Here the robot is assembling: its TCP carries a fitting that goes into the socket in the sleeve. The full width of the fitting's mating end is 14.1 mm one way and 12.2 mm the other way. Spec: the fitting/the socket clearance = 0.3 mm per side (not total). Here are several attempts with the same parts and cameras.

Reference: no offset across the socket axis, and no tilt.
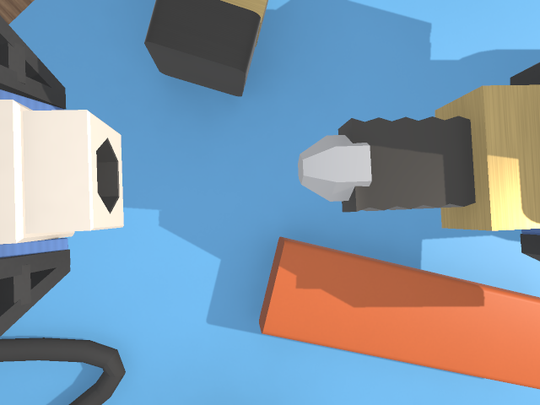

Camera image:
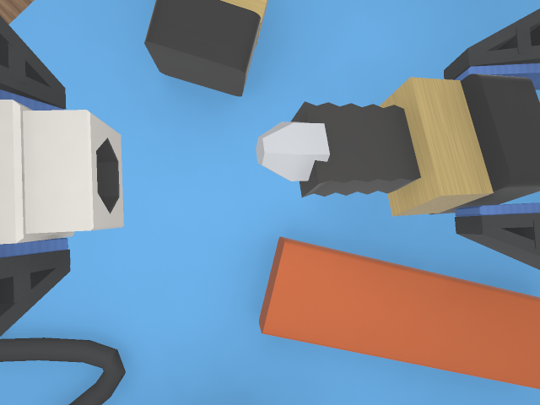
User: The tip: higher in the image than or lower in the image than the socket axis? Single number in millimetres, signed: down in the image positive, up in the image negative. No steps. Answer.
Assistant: -4
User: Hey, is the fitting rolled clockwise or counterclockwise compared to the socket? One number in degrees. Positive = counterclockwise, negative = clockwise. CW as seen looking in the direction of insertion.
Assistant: -13.7
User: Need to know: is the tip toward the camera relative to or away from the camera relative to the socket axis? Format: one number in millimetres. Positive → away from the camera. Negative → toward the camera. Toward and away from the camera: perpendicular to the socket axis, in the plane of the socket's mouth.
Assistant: 2
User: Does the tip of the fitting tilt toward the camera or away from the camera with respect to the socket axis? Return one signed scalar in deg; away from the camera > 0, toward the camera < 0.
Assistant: -12.0
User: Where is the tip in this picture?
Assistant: (260, 151)
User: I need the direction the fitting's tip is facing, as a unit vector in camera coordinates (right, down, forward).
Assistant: [-0.95, 0.05, -0.31]

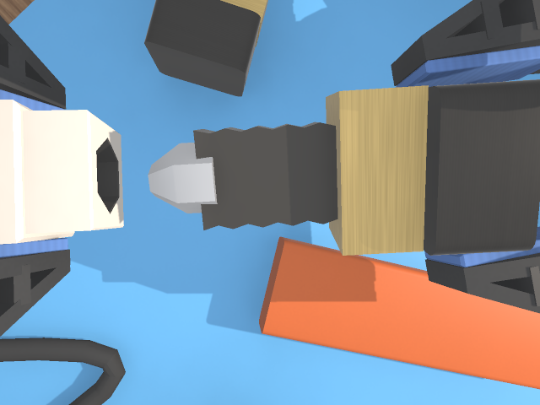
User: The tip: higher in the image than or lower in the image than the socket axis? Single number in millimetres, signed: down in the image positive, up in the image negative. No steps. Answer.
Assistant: 1
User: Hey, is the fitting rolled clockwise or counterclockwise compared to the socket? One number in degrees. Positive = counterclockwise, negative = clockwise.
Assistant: 14.4
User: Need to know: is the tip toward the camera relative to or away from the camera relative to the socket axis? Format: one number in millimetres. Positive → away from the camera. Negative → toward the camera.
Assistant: -1
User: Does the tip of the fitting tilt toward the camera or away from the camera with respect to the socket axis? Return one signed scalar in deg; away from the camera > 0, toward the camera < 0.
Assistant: 7.4
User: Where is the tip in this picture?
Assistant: (153, 180)
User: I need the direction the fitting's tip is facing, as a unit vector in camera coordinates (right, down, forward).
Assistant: [-1.00, 0.06, 0.03]

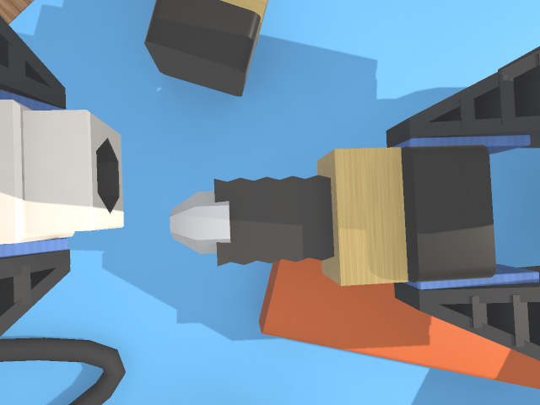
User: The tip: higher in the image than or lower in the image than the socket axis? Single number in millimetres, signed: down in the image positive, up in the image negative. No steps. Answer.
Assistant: 11
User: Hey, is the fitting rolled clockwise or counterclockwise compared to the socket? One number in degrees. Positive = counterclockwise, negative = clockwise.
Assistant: 0.3
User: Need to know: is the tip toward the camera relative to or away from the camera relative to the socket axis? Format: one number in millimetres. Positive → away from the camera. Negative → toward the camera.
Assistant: 8
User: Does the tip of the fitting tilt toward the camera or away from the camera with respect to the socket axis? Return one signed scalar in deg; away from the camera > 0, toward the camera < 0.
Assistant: 1.0
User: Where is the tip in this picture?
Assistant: (172, 224)
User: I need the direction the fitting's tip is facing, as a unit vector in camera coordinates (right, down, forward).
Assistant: [-1.00, 0.04, -0.09]

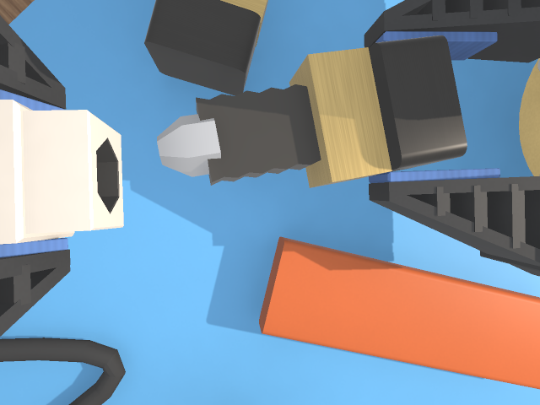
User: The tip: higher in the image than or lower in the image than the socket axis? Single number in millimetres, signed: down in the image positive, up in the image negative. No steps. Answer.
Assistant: -5
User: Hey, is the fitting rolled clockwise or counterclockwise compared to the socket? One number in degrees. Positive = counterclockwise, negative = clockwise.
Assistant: 0.7
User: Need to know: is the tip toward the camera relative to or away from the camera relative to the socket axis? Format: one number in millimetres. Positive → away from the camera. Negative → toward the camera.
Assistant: 10
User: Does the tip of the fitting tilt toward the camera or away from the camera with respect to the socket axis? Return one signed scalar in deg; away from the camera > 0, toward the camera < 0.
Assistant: -5.9
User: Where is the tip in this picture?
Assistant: (159, 150)
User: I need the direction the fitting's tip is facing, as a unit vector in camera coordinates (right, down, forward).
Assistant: [-0.97, 0.19, -0.19]

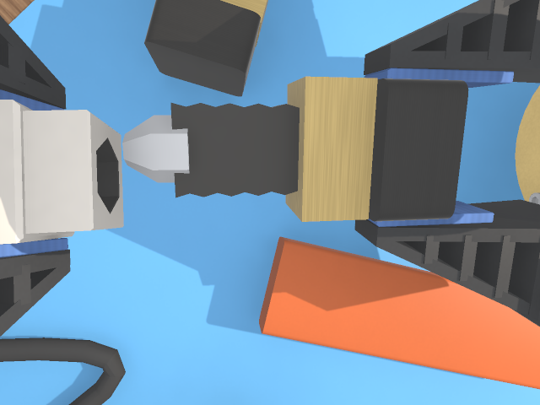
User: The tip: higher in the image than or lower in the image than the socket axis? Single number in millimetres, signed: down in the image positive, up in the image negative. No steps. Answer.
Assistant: -5
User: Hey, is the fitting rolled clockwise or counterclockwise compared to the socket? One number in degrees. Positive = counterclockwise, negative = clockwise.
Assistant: 14.8
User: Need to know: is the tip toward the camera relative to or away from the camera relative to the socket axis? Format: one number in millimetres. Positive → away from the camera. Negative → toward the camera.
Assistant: 3
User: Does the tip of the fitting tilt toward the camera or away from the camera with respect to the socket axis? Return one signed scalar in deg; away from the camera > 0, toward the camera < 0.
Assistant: -2.6
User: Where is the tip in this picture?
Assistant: (126, 149)
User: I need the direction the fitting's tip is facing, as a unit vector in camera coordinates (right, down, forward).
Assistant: [-0.99, 0.03, -0.15]
